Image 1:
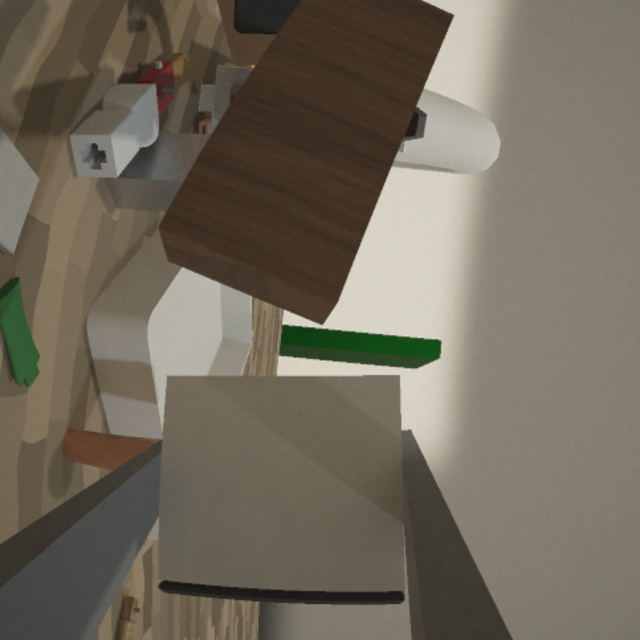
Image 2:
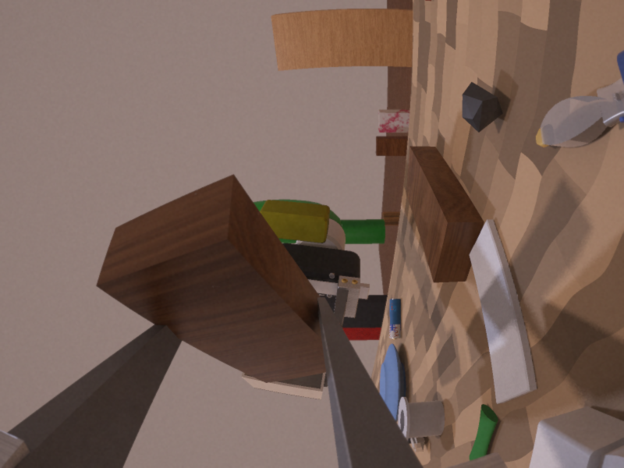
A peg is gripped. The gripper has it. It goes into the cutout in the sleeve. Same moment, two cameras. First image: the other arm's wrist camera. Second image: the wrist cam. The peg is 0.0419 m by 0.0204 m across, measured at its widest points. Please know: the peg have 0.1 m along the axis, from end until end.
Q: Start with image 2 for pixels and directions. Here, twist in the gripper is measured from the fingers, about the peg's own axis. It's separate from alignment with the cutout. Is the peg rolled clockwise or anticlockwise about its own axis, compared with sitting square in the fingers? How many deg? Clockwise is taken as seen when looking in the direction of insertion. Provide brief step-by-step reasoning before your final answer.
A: Across its leading end, its midline runs from [265, 363] to [346, 346]
Square in the fingers, that would run from [265, 362] to [346, 348]
So it's rolled about 2° anticlockwise
=> 2° anticlockwise

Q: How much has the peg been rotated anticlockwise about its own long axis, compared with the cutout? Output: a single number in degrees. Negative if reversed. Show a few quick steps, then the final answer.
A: Across its leading end, its midline runs from [265, 363] to [346, 346]
Matched to the cutout, that would run from [266, 352] to [346, 358]
So it's rolled about 16° anticlockwise
=> +16

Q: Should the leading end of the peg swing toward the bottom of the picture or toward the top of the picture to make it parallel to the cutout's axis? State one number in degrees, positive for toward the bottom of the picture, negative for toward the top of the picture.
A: -3

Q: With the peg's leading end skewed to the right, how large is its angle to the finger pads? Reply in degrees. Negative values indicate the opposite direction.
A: +19

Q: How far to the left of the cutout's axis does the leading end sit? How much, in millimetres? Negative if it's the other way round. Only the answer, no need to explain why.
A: -11.1

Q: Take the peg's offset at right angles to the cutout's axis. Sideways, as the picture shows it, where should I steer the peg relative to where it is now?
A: Further left
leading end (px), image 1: [244, 279]
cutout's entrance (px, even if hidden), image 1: [289, 389]
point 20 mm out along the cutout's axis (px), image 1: [292, 300]
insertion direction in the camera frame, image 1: [0.02, 0.94, -0.34]
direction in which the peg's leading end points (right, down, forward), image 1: [-0.31, 0.89, -0.33]
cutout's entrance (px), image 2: [285, 364]
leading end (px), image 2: [304, 356]
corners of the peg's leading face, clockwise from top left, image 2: [264, 345], [342, 327], [349, 367], [266, 383]
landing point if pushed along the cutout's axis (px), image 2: [305, 367]
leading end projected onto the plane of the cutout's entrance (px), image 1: [237, 388]

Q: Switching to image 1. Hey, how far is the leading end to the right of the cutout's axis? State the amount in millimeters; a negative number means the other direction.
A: -11.0

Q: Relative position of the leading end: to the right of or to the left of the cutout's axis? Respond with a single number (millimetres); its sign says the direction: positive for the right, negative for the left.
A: -11.0
